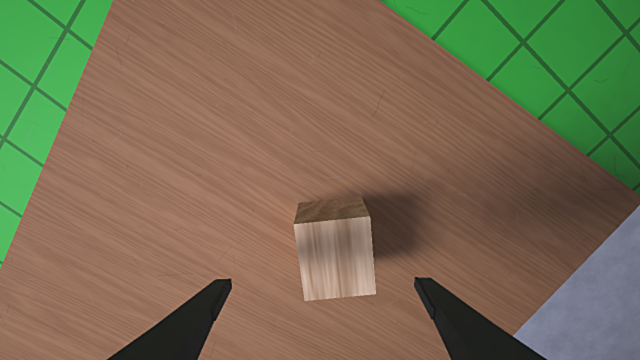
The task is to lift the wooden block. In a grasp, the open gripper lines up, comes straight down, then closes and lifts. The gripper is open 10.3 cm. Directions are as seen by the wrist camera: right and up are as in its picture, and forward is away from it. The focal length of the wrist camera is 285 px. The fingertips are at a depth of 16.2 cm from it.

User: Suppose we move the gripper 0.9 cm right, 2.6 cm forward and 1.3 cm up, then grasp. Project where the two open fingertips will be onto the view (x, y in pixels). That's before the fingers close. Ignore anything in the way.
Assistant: (258, 248) and (415, 247)

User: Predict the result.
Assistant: It's held firmly, and lifts cleanly.

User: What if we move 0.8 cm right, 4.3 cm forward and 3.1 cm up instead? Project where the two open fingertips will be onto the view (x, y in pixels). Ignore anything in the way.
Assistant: (261, 218) and (405, 217)

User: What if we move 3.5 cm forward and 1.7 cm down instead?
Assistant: (247, 289) and (397, 287)
